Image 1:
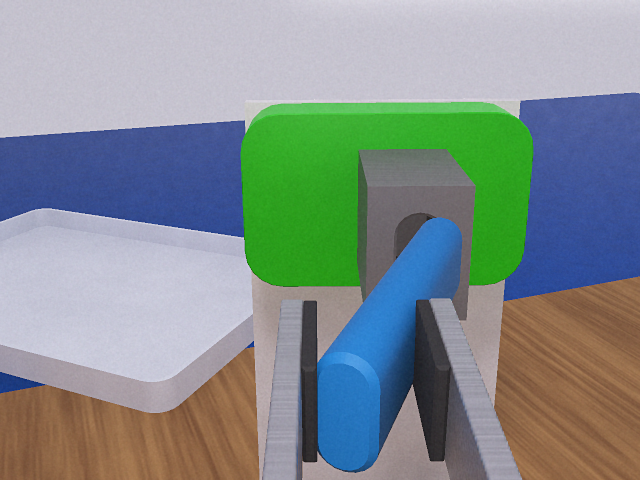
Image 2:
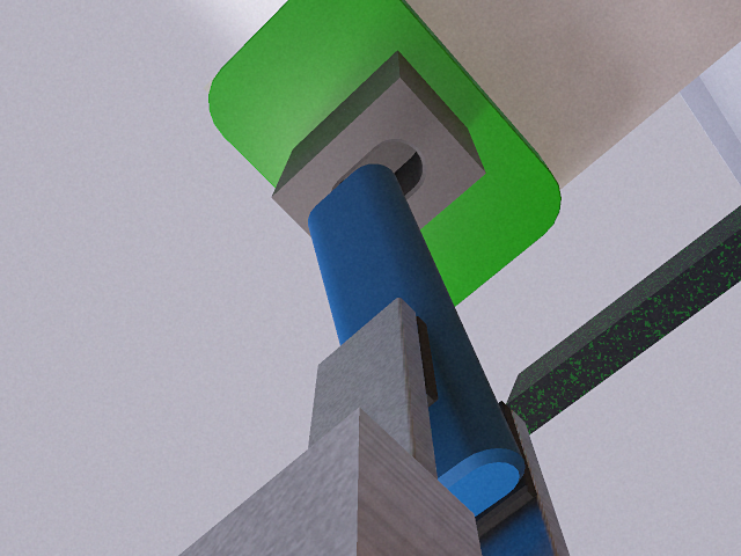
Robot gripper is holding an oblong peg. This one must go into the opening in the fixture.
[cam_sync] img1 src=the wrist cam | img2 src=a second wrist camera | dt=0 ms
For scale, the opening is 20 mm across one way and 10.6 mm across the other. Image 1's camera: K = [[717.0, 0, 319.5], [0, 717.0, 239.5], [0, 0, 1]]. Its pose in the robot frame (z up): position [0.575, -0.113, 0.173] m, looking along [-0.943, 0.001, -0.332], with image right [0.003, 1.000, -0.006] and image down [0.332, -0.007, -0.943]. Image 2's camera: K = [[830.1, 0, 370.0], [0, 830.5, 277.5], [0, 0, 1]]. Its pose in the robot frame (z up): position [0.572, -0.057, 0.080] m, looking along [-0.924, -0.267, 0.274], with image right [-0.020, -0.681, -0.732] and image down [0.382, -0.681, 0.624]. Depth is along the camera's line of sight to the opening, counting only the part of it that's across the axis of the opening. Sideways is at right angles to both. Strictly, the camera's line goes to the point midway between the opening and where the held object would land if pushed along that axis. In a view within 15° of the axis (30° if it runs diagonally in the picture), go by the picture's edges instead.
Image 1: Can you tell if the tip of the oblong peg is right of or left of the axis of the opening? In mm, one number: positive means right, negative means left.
4.4
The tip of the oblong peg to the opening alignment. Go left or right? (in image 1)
left
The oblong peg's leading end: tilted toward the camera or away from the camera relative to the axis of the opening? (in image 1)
away
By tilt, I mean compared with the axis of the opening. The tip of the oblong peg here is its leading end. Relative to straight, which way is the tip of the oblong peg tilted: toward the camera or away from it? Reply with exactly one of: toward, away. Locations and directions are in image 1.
away
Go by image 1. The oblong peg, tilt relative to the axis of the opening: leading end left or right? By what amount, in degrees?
18 deg right
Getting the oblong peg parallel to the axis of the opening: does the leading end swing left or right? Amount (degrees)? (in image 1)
18 deg left
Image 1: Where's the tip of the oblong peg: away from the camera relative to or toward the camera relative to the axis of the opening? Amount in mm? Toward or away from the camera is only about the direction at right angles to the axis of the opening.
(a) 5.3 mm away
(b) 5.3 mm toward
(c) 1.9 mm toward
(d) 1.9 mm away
c
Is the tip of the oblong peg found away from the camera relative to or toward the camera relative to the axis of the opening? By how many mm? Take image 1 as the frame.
1.9 mm toward
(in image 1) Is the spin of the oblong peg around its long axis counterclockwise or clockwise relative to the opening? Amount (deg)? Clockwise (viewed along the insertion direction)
0 deg
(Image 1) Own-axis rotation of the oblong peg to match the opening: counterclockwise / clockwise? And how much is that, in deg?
0 deg
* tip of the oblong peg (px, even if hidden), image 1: (440, 257)
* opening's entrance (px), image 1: (418, 255)
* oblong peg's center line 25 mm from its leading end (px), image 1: (414, 298)
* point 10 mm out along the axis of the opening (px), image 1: (424, 271)
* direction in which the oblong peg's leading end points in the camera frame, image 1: [0.34, -0.30, 0.89]
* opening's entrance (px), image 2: (377, 185)
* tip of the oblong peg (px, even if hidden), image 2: (351, 200)
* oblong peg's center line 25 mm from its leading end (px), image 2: (380, 282)
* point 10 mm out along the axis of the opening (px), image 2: (377, 200)
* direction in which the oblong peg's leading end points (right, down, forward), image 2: [-0.21, -0.60, 0.77]
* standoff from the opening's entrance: 10.1 mm
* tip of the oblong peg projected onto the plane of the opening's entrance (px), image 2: (353, 185)
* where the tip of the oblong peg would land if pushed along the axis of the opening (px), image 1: (433, 241)
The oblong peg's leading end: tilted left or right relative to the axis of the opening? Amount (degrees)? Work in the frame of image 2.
14 deg left
